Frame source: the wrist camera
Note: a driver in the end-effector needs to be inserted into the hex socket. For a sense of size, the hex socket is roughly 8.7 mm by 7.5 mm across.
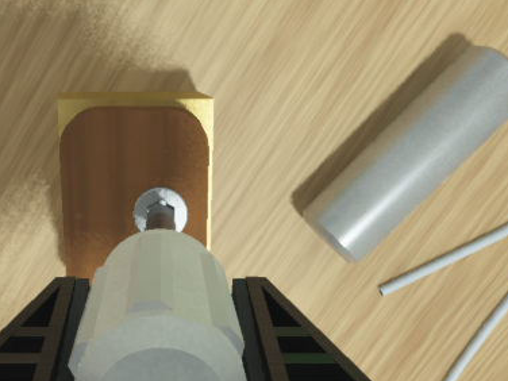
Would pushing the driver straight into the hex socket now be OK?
Yes. It's lined up and straight, so guide it straight in.
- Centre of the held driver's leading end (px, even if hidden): x=160, y=217
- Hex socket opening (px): x=160, y=215
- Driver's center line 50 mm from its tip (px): x=160, y=287
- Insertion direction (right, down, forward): [0.00, -0.34, 0.94]
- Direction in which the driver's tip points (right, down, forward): [0.00, -0.34, 0.94]
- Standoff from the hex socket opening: 2.0 mm
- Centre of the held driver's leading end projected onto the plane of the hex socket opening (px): x=160, y=215
